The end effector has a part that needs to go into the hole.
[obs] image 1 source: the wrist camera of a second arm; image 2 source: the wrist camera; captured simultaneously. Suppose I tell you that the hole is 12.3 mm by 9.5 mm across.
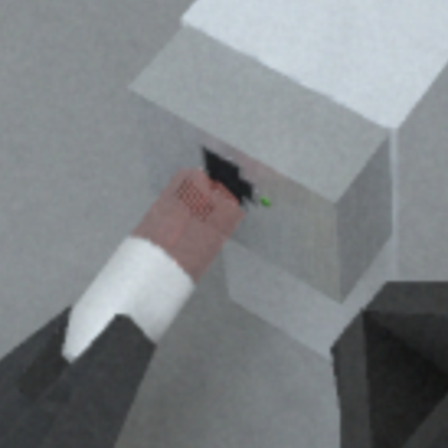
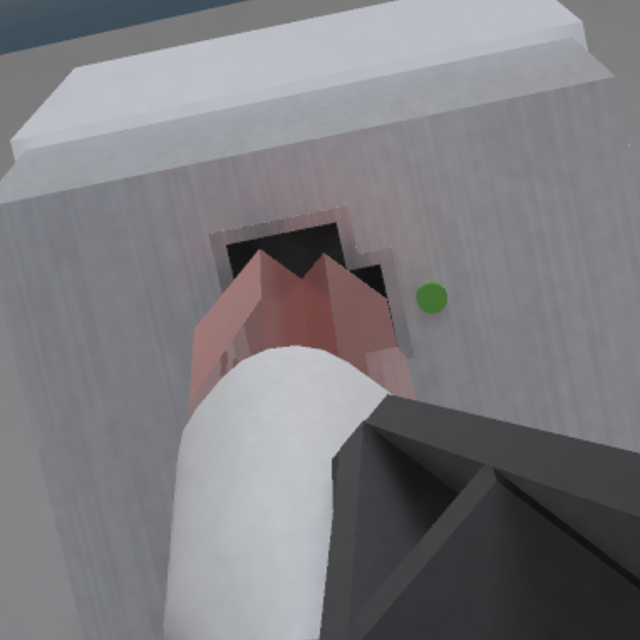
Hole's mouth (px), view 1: [223, 177]
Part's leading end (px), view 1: [213, 190]
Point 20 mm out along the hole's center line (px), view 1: [151, 265]
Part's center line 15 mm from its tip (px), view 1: [161, 261]
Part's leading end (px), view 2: [300, 339]
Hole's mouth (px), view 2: [300, 323]
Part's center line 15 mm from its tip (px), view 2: [310, 460]
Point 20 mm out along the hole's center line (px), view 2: [297, 455]
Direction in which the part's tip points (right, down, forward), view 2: [-0.05, -0.21, 0.98]
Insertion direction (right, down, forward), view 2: [0.00, -0.13, 0.99]
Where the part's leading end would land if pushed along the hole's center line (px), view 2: [300, 323]
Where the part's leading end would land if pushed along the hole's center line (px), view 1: [223, 177]
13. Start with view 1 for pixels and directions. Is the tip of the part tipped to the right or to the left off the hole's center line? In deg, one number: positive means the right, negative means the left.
-3
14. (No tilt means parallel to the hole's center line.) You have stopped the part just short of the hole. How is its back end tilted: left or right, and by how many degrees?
Right, 3°
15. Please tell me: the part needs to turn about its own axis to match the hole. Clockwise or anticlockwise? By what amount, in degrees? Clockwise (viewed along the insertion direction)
40 degrees clockwise
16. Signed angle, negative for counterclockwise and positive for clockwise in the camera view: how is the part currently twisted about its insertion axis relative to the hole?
-40°
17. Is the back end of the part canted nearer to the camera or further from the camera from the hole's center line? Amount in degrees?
4 degrees further
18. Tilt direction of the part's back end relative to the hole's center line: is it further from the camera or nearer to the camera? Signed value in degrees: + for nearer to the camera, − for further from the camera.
-4
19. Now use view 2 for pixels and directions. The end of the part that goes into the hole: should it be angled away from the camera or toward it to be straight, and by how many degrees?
Away from the camera, 4°
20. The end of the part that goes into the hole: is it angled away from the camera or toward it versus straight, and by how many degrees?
Toward the camera, 4°
